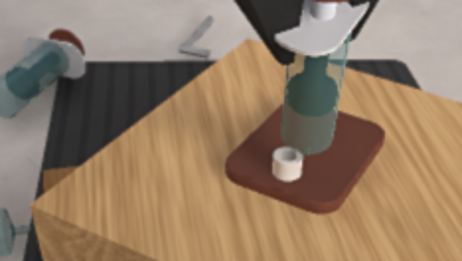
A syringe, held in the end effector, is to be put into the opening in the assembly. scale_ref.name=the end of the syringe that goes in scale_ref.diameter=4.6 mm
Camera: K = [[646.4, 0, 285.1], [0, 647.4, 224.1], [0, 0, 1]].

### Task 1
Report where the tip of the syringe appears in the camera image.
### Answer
[304, 152]
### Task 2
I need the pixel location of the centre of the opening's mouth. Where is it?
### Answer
[288, 155]
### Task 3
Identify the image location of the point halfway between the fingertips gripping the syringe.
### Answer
[316, 51]
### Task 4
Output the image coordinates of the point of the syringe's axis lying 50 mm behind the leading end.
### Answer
[315, 64]
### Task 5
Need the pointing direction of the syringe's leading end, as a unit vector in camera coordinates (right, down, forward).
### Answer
[-0.06, 0.58, 0.81]
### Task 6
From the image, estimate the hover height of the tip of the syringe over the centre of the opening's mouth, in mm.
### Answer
1.6 mm
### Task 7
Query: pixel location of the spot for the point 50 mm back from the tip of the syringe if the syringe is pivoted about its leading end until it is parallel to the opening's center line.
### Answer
[316, 48]
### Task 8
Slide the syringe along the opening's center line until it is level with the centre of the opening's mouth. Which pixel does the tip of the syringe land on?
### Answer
[304, 155]
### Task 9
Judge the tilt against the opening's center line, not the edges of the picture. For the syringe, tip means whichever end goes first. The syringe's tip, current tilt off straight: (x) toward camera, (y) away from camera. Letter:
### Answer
y
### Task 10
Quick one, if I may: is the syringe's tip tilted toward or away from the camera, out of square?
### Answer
Away
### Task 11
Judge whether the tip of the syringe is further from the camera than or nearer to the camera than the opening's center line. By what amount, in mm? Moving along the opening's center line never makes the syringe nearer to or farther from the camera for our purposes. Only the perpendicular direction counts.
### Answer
Further, 1.5 mm
